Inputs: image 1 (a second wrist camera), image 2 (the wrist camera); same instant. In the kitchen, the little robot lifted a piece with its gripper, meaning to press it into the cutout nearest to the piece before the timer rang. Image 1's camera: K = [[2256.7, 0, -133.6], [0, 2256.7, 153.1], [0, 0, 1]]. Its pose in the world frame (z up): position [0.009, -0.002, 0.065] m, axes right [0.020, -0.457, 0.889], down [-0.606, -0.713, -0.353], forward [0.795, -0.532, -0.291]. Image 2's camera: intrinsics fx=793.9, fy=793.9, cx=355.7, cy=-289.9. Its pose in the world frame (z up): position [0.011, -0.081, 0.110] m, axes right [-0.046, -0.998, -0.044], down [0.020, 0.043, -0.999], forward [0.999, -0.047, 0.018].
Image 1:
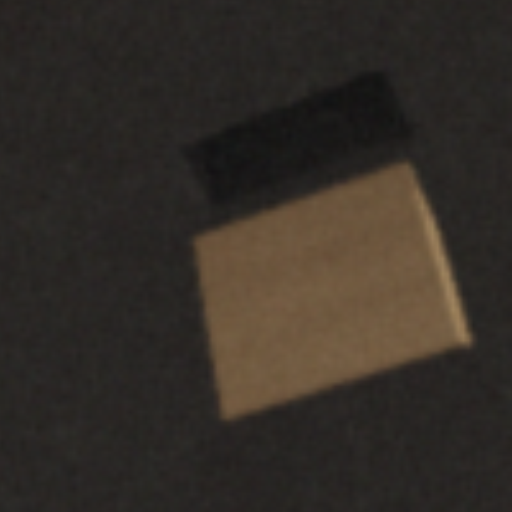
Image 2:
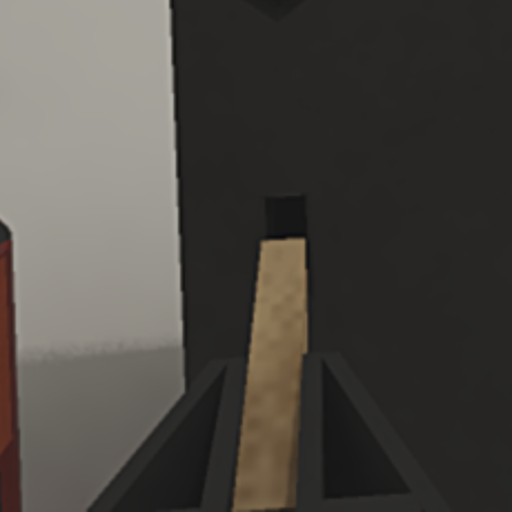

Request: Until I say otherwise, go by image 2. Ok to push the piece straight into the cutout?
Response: Yes. It's lined up and straight, so push it straight in.
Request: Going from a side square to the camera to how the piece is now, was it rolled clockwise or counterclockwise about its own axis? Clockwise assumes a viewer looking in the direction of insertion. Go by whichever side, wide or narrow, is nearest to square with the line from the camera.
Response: counterclockwise
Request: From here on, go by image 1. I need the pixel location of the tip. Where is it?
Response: (314, 232)
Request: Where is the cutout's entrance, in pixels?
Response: (296, 146)
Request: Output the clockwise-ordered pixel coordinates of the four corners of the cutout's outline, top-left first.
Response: (178, 152), (384, 74), (415, 141), (212, 215)
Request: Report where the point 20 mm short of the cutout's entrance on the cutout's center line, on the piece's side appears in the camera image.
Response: (355, 414)
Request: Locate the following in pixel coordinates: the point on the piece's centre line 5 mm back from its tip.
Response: (329, 298)
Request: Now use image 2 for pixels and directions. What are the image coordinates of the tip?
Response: (284, 293)
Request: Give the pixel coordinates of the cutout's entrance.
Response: (287, 249)
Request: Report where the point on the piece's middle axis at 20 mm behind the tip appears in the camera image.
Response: (274, 467)
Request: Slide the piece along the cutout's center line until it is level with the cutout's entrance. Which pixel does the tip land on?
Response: (287, 249)
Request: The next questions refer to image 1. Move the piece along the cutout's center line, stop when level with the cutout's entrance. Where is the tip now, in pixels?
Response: (295, 147)
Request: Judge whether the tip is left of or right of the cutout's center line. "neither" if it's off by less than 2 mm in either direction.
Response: neither
